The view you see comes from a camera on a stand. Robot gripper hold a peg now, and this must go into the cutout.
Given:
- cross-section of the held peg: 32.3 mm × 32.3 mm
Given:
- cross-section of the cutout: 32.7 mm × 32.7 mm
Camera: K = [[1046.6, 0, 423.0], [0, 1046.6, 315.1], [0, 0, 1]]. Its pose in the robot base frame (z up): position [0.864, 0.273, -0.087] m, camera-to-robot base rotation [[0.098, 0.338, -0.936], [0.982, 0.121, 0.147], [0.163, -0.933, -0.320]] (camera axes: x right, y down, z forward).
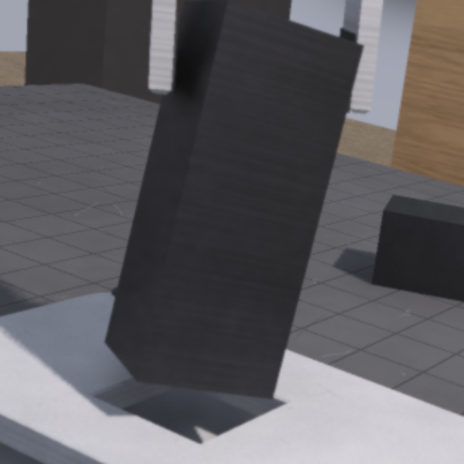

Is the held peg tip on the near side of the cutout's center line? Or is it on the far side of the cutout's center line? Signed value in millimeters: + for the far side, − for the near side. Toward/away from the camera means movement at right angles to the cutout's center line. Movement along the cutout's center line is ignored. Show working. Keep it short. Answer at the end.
Tip at x=186, y=370, cutout at x=192, y=397
Gap along the axis ≈ 6.1 mm
Pushed straight in, it lands at x=184, y=393
Its miss has a component of 3.5 px to the far side
Scale that way ≈ 1.75 px/mm
Offset = 3.5 / 1.75 = 2.0 mm
So: 2.0

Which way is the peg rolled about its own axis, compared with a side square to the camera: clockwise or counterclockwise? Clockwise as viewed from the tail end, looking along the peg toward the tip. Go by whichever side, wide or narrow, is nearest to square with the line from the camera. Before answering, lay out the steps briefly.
Across its tip, its midline runs from x=119, y=361 to x=249, y=379
Square to the camera, that would run from x=118, y=355 to x=253, y=385
So it's rolled about 20° counterclockwise
So: Counterclockwise

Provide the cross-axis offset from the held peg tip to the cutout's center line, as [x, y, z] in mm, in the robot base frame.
[1.9, 2.1, 0.0]

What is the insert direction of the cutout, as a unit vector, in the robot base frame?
[0.00, 0.00, -1.00]

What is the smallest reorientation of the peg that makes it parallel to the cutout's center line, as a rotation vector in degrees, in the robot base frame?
[7, 10, 0]

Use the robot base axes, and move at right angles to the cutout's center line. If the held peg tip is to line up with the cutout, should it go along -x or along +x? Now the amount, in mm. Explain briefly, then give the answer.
Move right ≈ 1.9 mm, along [-0.07, 1.00, 0.00]
Move to the far side ≈ -2.0 mm, along [-1.00, -0.07, 0.00]
x: 1.9 × -0.07 + -2.0 × -1.0 = 1.9 mm
So: 1.9 mm +x

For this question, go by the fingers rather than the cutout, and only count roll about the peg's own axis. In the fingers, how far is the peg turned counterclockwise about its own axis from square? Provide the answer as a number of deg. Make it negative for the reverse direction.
14

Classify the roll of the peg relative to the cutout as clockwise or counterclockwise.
Clockwise

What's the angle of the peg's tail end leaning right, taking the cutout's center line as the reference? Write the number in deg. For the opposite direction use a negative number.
8

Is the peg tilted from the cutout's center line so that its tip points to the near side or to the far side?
Near side

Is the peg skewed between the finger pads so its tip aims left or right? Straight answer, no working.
Left

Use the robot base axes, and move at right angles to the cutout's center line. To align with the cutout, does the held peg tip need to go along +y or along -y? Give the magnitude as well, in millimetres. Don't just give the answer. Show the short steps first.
Move right ≈ 1.9 mm, along [-0.07, 1.00, 0.00]
Move to the far side ≈ -2.0 mm, along [-1.00, -0.07, 0.00]
y: 1.9 × 1.0 + -2.0 × -0.07 = 2.0 mm
So: 2.0 mm +y
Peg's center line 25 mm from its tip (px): x=211, y=269
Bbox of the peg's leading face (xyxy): [104, 342, 273, 399]
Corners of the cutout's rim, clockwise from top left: x=90, y=394, x=186, y=359, x=288, y=401, x=200, y=442
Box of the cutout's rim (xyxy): [90, 359, 288, 442]
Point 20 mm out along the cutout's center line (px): x=200, y=319
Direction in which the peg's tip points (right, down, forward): [-0.26, 0.96, 0.13]
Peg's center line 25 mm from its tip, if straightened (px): x=196, y=270
